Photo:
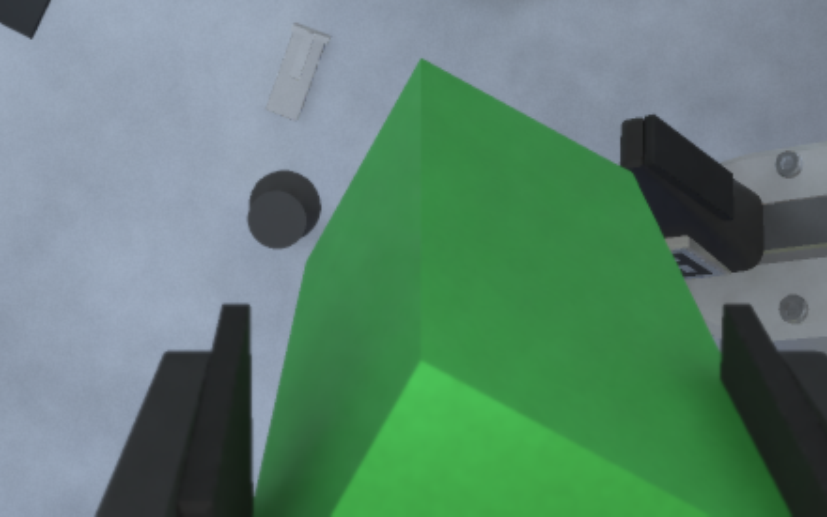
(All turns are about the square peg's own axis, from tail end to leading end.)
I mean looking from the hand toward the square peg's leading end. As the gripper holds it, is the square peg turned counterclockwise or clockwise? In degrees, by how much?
29° clockwise

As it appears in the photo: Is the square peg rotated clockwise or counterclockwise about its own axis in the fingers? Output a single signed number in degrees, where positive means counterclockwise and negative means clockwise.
-29

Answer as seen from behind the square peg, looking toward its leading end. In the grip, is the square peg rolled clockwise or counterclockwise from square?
Clockwise

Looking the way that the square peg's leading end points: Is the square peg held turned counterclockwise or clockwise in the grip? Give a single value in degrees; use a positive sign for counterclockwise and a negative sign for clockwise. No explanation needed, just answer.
-29
